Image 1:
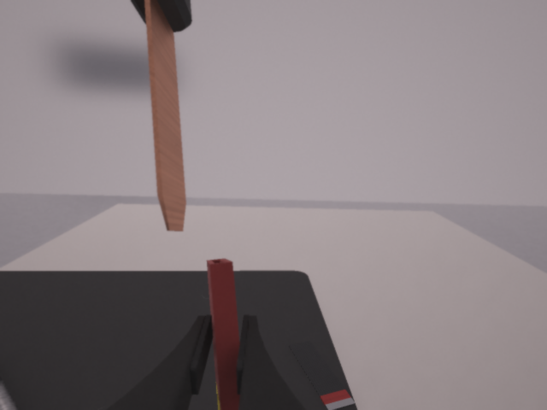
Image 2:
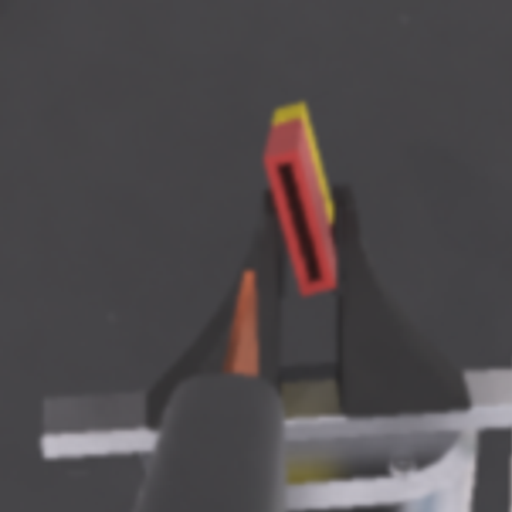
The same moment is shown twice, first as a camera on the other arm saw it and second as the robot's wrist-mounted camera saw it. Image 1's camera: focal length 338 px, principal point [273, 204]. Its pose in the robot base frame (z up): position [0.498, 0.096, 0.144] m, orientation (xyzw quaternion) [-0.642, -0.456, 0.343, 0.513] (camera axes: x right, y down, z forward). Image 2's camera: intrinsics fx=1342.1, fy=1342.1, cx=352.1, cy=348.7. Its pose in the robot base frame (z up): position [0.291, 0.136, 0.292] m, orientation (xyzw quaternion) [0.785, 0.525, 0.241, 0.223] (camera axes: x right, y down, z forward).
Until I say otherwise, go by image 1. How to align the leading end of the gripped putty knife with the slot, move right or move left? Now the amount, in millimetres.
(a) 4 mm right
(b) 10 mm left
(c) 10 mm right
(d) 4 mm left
c
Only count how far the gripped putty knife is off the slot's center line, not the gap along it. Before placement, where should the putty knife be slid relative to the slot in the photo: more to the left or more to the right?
It should be slid more to the right.
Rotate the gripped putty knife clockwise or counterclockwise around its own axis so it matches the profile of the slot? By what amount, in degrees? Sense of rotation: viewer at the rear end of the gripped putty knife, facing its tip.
13.8 deg counterclockwise
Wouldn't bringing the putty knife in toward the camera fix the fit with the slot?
No
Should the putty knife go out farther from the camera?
Yes
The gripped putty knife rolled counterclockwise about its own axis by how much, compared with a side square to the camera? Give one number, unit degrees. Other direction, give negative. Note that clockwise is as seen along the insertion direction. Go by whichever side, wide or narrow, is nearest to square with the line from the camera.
-16.8
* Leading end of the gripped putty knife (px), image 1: [175, 231]
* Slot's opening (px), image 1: [218, 260]
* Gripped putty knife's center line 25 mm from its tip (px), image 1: [168, 133]
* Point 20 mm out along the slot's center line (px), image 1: [212, 191]
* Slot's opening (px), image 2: [300, 224]
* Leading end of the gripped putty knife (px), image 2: [254, 316]
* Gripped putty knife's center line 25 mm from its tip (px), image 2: [245, 366]
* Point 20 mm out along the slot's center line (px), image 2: [297, 253]
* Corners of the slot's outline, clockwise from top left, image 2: [276, 166], [291, 162], [323, 280], [309, 284]
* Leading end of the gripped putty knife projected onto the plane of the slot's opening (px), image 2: [256, 300]
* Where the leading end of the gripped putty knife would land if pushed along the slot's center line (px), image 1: [178, 267]
